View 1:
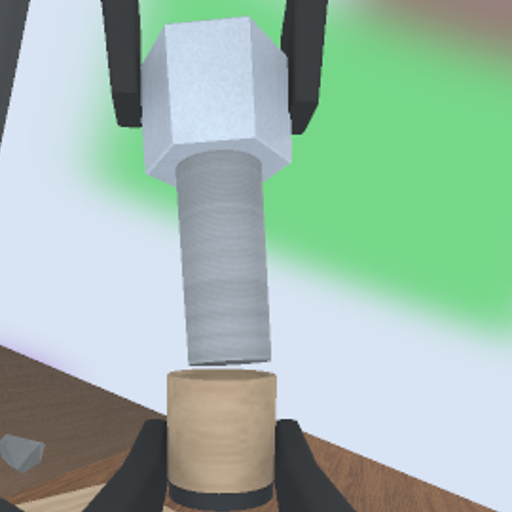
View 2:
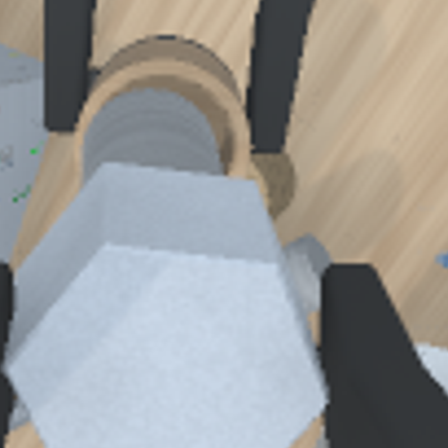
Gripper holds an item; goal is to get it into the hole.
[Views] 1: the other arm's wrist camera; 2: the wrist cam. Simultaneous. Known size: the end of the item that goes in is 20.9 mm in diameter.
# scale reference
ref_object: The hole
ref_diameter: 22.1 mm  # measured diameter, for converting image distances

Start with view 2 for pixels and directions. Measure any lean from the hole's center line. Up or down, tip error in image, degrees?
Up 9°
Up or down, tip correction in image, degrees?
Down 9°
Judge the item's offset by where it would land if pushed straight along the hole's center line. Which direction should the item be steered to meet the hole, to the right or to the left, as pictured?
It should be steered to the right.
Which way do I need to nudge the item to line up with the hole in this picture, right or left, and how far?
Right, 2.1 mm
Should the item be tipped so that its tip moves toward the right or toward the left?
Its tip should move toward the right.
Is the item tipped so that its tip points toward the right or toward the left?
Its tip points toward the left.
